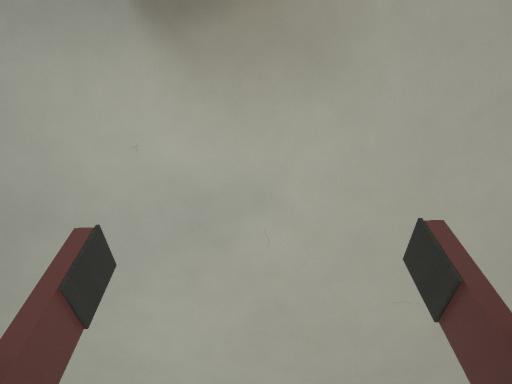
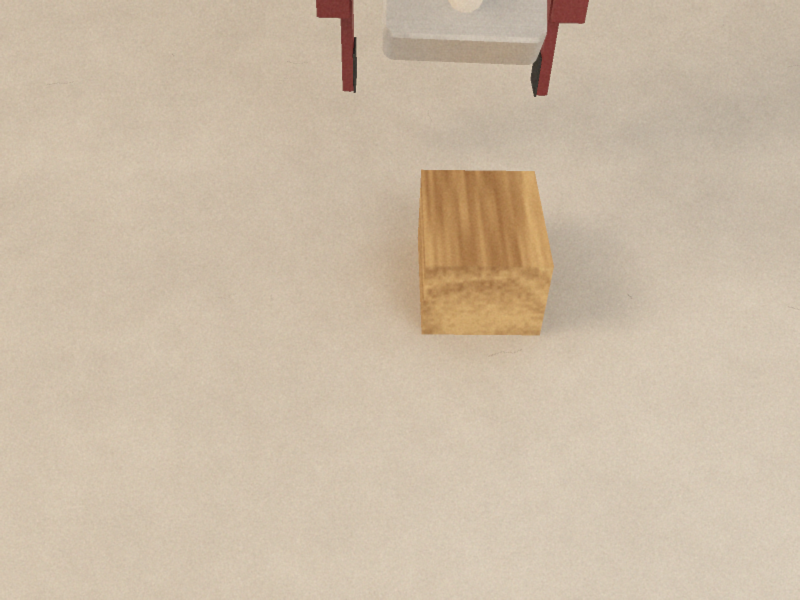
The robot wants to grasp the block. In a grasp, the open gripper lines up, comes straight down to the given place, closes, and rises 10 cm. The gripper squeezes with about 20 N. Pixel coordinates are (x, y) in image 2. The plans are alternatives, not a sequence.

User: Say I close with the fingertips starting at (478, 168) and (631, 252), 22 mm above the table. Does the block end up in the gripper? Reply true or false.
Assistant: false

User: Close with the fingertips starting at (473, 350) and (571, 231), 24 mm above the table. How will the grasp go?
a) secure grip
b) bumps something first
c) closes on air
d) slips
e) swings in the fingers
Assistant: d

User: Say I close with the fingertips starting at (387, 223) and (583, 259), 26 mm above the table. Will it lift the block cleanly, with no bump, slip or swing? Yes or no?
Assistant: Yes

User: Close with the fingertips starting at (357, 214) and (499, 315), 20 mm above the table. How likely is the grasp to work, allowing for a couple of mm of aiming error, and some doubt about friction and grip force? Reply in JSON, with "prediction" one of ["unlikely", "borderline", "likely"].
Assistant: {"prediction": "unlikely"}

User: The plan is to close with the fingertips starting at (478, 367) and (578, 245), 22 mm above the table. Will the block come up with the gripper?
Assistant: No

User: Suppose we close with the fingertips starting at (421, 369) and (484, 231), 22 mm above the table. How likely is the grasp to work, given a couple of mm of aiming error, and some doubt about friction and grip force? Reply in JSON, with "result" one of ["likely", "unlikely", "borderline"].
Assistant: {"result": "unlikely"}
